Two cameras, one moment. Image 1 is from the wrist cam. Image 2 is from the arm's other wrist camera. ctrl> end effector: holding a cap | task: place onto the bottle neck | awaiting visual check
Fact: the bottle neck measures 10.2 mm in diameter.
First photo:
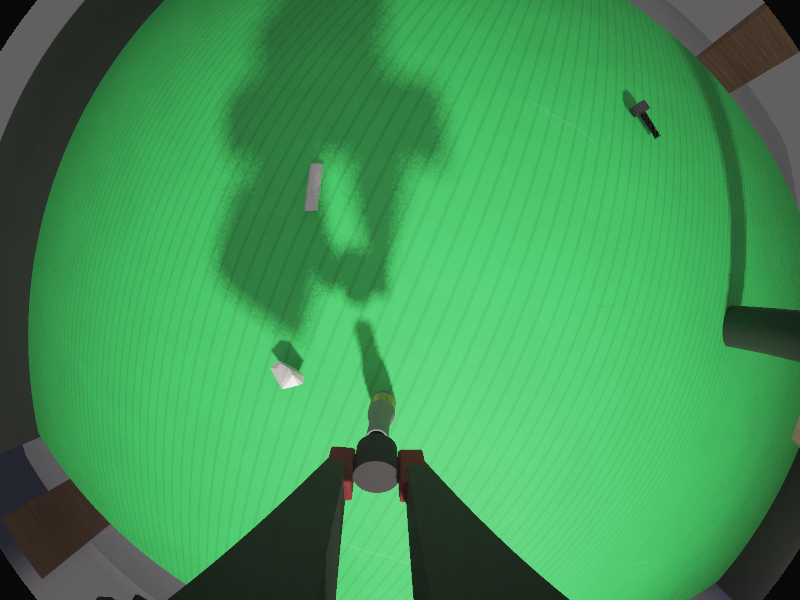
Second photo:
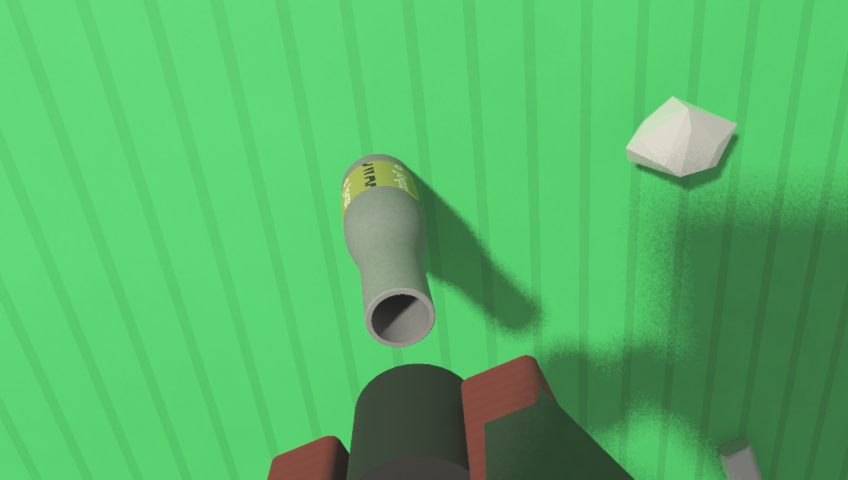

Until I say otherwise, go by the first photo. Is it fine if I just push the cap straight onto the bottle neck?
No. Tilt the cap's tail end 5 degrees to the left and 6 degrees toward the viewer, pivoting on its leading end. Move the cap 0.7 mm to the left and 3.9 mm away from the viewer. Then slide it straight on.
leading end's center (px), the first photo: (376, 449)
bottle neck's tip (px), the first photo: (376, 438)
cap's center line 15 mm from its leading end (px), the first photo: (376, 474)
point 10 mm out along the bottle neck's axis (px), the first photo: (374, 449)
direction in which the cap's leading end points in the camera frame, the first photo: [-0.05, -0.14, 0.99]
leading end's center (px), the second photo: (417, 415)
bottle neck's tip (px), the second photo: (400, 319)
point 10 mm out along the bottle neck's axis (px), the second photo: (407, 361)
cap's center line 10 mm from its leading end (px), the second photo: (418, 470)
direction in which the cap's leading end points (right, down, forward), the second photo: [-0.01, -0.41, 0.91]
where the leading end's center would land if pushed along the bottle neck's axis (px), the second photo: (404, 341)
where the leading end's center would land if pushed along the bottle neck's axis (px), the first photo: (379, 431)
